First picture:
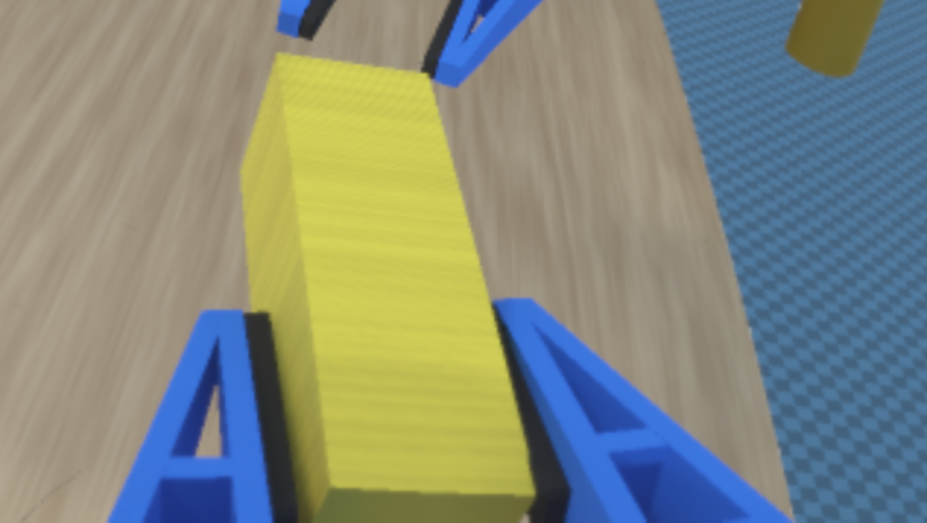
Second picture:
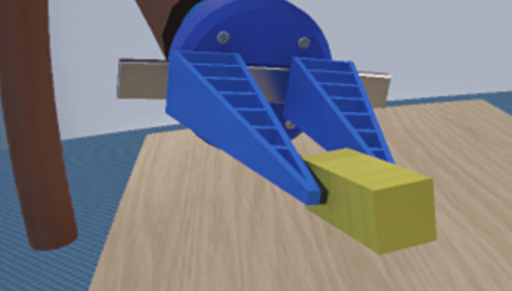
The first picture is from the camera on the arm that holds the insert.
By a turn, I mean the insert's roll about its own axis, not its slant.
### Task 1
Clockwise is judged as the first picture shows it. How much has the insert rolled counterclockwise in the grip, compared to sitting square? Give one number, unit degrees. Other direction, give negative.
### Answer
-11
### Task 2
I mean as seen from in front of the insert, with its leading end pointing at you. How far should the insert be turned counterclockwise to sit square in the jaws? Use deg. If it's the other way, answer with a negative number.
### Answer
-11
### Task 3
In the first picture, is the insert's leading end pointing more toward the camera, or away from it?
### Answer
Away
